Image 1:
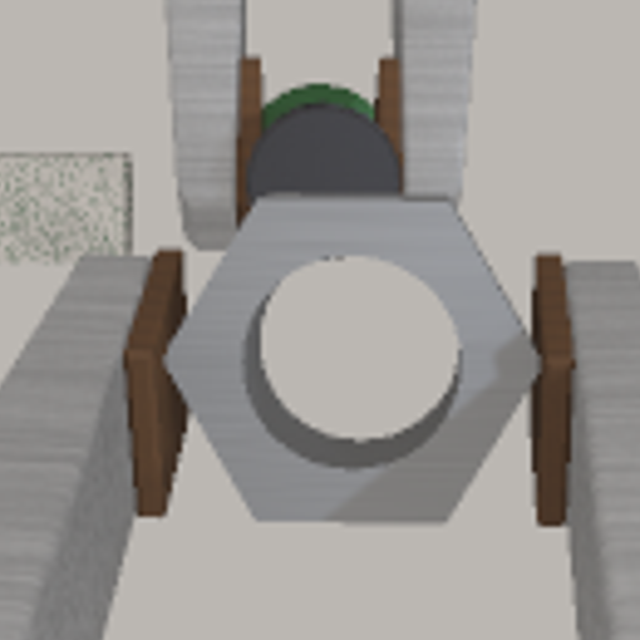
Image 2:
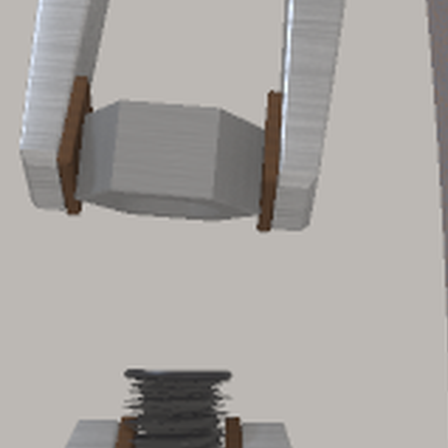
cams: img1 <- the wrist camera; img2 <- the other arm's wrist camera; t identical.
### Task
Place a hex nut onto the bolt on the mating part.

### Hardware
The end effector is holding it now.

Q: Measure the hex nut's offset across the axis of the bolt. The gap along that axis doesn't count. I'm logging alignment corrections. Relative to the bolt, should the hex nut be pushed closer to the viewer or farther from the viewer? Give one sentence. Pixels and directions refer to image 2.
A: It should be pushed closer to the viewer.
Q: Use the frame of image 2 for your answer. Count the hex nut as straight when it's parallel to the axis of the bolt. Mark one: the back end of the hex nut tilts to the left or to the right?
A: right
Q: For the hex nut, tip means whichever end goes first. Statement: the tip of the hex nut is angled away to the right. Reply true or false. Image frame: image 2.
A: false
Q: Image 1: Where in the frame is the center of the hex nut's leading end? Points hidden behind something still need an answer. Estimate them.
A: (359, 342)
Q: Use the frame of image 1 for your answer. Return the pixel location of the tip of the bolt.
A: (324, 183)
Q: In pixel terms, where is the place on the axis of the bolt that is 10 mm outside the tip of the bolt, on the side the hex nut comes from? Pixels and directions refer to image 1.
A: (326, 188)
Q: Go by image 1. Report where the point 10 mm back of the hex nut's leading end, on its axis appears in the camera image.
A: (353, 357)
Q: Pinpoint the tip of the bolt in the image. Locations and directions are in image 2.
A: (178, 370)
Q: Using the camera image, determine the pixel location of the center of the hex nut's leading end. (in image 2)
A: (166, 207)
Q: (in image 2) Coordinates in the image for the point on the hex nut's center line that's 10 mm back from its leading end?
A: (172, 145)
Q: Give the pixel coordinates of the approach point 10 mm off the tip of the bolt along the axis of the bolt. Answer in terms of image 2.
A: (178, 300)
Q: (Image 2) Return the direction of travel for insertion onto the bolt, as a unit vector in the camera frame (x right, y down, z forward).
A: [-0.01, 0.98, -0.20]
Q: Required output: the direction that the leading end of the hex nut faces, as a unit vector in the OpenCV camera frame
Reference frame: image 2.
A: [-0.09, 0.98, -0.18]
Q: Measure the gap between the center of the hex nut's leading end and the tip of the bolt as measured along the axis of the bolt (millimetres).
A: 25.4 mm
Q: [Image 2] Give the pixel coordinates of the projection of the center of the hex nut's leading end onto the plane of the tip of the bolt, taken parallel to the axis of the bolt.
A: (164, 370)
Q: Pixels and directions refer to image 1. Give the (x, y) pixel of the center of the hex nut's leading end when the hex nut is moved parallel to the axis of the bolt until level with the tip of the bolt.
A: (351, 307)
